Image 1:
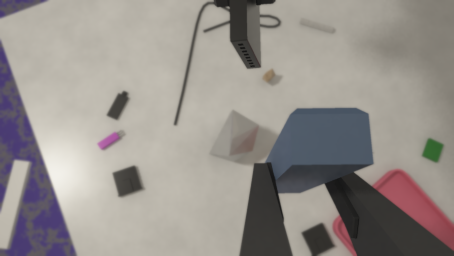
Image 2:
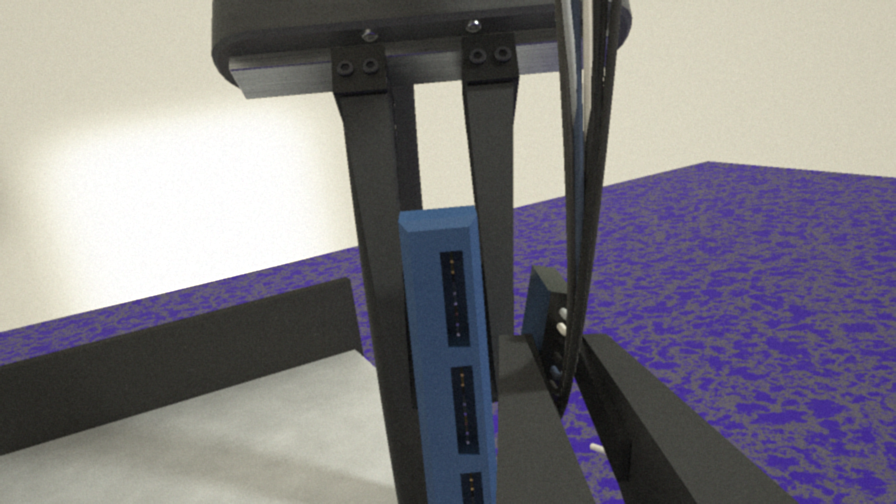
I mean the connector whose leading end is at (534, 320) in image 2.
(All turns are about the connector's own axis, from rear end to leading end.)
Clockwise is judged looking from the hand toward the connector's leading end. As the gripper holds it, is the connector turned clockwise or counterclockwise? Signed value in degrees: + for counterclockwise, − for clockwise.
-8

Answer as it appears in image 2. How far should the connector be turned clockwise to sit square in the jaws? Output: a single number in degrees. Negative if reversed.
-8
